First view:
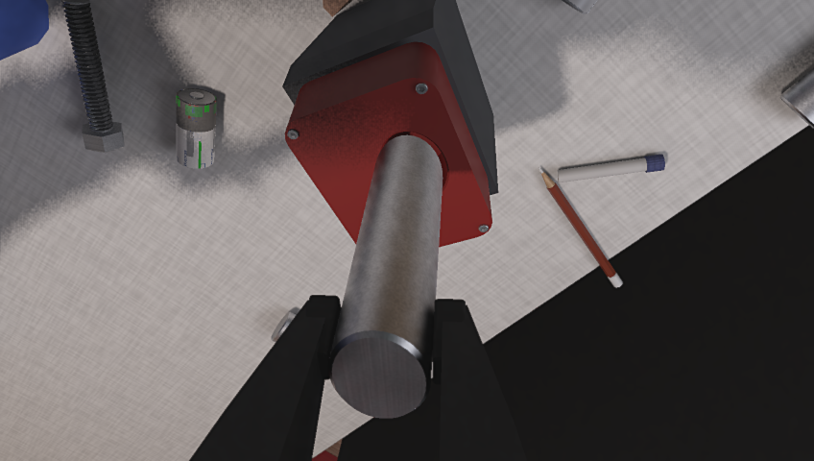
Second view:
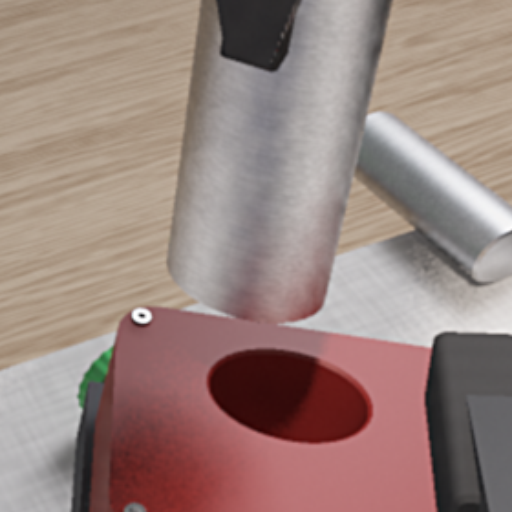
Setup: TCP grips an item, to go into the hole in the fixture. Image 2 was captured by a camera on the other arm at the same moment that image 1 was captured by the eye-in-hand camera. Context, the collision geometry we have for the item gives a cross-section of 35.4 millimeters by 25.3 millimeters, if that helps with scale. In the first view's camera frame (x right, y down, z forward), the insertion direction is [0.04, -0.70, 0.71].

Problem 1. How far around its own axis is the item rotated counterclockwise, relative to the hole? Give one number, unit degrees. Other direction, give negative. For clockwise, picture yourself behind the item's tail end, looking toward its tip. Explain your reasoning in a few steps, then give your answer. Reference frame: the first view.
Across its tip, its midline runs from (378, 174) to (439, 176)
Matched to the hole, that would run from (381, 184) to (437, 167)
So it's rolled about 21° clockwise
Answer: -21
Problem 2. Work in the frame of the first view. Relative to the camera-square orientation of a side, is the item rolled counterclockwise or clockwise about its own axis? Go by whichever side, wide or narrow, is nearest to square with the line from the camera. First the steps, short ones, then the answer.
Across its tip, its midline runs from (378, 174) to (439, 176)
Square to the camera, that would run from (378, 171) to (439, 180)
So it's rolled about 8° counterclockwise
Answer: counterclockwise
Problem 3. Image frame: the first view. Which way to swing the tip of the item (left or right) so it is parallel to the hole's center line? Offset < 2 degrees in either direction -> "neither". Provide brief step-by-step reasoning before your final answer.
Tip at (408, 175)
50 mm back along its center line: (395, 269)
If it were straight, that would be at (403, 278)
The difference has a component of 8.3 px left
At about 3.31 px/mm, that's 8.3 / 3.31 = 2.5 mm
Its tail end leans asin(2.5 / 50) = 3° that way, so its tip points right
Answer: left
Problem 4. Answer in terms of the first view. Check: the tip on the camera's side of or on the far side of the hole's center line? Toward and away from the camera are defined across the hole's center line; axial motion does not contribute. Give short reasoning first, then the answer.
The first view: tip at (408, 175), hole at (414, 167)
The second view: tip at (245, 281), hole at (290, 394)
Let g be the gap along the axis, d the offset away from the first view's camera, and s the offset to the right in the first view
s ≈ -2.2 mm
In the first view it looks 3.1 mm out along the axis: 0.61 g + 0.79 d + 0.01 s = 3.1
In the second view it looks 19.3 mm out along the axis: 0.72 g - 0.09 d + 0.69 s = 19.3
Solving: g = 26.8 mm, d = -16.8 mm
Answer: camera's side
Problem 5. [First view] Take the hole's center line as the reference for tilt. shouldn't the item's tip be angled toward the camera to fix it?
yes
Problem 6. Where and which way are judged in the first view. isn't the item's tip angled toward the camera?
no
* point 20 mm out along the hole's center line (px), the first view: (413, 198)
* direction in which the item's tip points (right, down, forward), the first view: [0.08, -0.64, 0.77]
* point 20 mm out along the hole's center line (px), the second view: (312, 331)
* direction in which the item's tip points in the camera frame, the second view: [-0.08, 0.79, 0.60]
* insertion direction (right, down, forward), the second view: [-0.17, 0.79, 0.59]
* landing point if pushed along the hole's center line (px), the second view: (219, 368)
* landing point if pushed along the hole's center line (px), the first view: (411, 134)
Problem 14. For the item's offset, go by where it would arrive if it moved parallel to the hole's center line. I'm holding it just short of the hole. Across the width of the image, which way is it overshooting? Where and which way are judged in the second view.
To the left.
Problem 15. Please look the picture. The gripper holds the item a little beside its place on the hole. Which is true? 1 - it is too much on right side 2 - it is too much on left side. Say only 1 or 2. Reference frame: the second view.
2
